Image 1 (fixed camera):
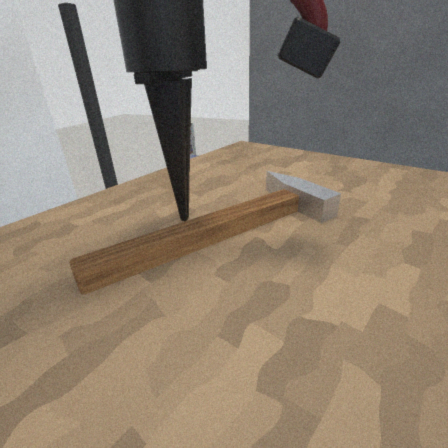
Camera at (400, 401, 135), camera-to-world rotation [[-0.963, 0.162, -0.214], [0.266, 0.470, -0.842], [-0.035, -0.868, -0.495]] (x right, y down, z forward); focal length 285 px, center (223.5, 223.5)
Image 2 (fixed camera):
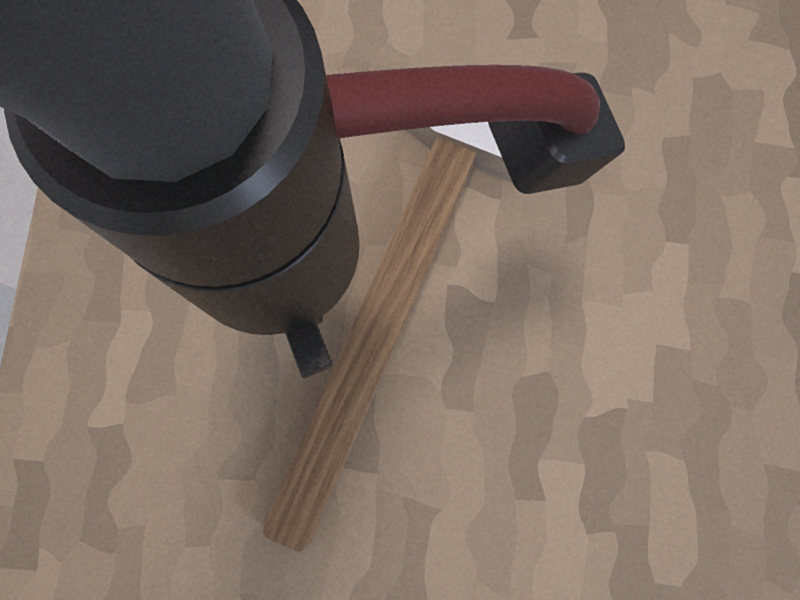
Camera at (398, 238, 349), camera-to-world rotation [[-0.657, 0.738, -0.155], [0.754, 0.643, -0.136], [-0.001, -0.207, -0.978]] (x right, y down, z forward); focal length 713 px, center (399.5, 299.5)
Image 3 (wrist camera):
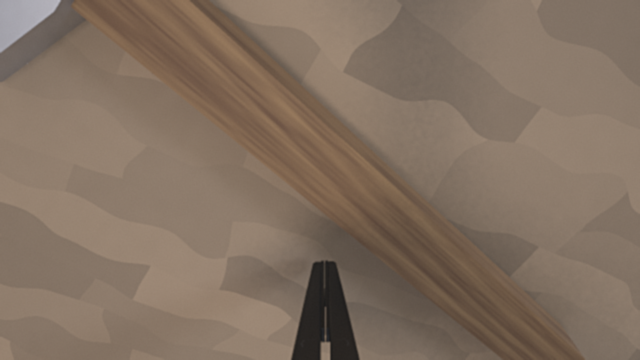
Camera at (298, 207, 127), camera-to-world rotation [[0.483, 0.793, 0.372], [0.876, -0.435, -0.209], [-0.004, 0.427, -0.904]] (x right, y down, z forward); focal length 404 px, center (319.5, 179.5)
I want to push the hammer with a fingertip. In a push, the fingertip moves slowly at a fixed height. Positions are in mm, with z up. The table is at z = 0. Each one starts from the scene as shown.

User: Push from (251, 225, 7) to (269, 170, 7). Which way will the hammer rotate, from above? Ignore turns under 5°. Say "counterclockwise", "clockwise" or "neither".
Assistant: neither

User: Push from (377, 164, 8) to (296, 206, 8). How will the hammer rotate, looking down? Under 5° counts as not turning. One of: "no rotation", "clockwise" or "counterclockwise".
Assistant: counterclockwise

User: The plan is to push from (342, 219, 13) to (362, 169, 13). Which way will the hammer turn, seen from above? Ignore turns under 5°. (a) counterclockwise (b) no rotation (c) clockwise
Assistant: c

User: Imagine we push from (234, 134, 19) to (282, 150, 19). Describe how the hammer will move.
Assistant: It slides, and turns counterclockwise by about 30° (seen from above).

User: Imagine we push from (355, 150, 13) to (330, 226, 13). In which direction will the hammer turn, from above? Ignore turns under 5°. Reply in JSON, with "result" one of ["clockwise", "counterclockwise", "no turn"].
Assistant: {"result": "counterclockwise"}

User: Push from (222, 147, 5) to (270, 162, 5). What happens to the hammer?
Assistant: It slides along with almost no turn.
